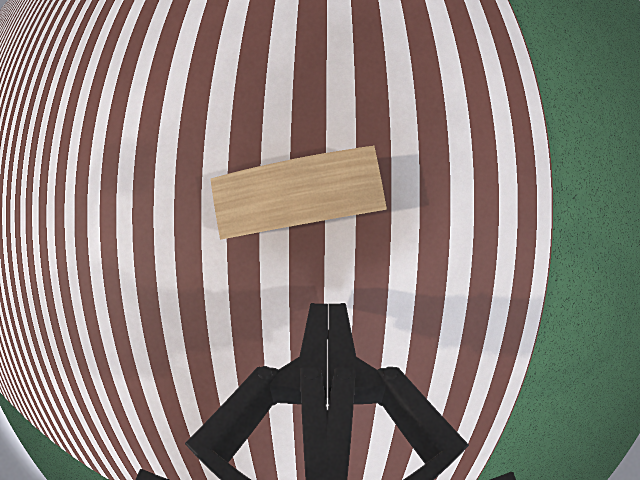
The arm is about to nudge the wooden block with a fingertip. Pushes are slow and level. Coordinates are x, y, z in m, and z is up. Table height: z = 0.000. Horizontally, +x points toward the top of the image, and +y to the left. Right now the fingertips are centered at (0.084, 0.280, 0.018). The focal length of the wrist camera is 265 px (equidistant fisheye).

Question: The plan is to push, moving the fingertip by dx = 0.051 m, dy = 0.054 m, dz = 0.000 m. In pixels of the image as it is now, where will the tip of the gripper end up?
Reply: (214, 203)

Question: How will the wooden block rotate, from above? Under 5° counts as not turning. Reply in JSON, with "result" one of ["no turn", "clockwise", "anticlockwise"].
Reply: {"result": "clockwise"}
